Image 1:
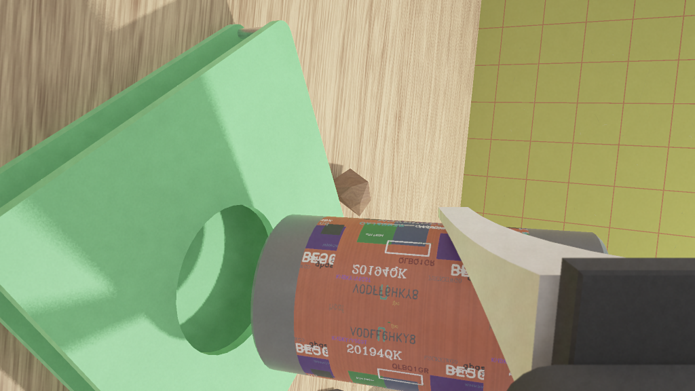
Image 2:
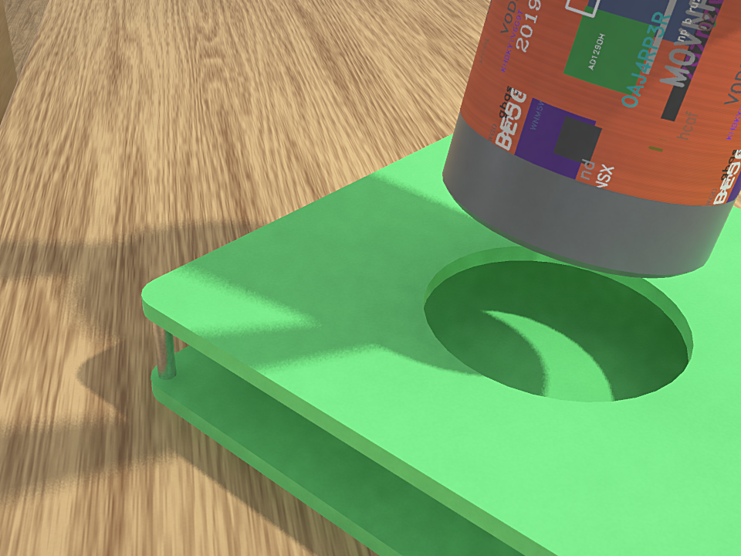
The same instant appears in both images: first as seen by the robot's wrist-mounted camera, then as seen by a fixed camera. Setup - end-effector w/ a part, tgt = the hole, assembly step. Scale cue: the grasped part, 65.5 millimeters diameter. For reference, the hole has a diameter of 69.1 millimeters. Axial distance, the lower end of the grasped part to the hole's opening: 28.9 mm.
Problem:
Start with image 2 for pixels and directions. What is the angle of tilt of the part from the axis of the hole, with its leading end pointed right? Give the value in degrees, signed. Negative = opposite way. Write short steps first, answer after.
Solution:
Leading end at (570, 215)
30 mm back along its center line: (614, 95)
If it were straight, that would be at (595, 96)
The difference has a component of 18.6 px right
At about 4.58 px/mm, that's 18.6 / 4.58 = 4.1 mm
Its tail end leans asin(4.1 / 30) = 8° that way, so its leading end points left
Answer: -8
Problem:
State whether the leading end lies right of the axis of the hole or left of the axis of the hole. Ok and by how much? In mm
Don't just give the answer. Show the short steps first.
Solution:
Leading end at (570, 215), hole at (555, 313)
Gap along the axis ≈ 28.9 mm
Pushed straight in, it lands at (550, 312)
Its miss has a component of 5.4 px left
Scale that way ≈ 3.93 px/mm
Offset = 5.4 / 3.93 = 1.4 mm
Answer: 1.4 mm left
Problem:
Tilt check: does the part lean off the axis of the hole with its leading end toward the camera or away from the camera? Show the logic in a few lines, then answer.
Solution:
If it were straight, the part would be seen about 63° from end-on
It's seen about 71° from end-on
Its tail end leans 71 - 63 = 8° away from the camera, so its leading end points toward the camera
Answer: Toward
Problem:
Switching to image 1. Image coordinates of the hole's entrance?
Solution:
(234, 278)
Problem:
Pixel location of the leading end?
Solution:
(284, 289)
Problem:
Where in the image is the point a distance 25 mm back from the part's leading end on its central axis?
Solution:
(339, 295)
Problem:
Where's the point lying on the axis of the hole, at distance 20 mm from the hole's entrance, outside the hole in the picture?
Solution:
(269, 286)
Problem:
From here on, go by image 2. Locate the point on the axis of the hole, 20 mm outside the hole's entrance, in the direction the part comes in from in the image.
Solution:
(569, 247)
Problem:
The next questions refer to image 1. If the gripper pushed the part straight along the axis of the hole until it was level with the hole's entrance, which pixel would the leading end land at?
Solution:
(232, 277)
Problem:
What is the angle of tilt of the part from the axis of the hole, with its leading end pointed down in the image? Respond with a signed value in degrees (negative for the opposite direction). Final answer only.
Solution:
+6
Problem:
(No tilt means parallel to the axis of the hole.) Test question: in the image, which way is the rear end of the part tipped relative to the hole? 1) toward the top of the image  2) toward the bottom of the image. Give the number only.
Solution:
1
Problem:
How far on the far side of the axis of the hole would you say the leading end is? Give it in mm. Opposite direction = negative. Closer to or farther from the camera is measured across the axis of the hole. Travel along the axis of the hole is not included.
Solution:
-1.3
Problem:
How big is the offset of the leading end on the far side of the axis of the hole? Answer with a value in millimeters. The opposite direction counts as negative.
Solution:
-1.3
